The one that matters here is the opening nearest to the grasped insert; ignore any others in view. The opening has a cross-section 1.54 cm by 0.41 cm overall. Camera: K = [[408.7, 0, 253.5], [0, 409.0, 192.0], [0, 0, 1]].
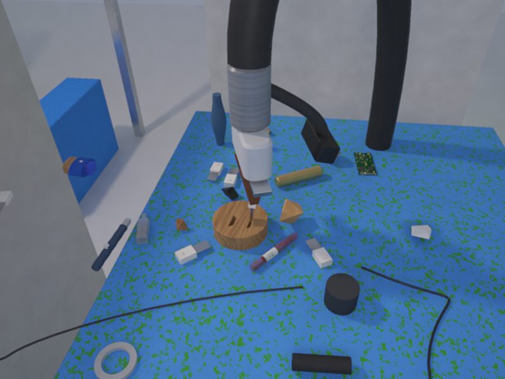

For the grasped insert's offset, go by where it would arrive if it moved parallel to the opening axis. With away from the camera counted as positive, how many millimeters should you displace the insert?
-5 mm
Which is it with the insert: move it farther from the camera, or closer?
Move it closer to the camera, 5 mm.
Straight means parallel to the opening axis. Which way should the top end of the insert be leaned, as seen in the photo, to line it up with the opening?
Left
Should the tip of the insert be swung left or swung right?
It should be swung right.
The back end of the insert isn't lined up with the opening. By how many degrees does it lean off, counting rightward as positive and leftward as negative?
+6°
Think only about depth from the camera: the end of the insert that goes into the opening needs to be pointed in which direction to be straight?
Away from the camera
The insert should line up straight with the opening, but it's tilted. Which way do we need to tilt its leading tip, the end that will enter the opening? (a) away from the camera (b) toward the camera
a
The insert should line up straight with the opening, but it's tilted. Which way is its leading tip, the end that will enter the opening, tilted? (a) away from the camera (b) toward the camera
b
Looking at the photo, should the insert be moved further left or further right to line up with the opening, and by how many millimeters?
Further left, 2 mm
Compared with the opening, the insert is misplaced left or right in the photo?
Right
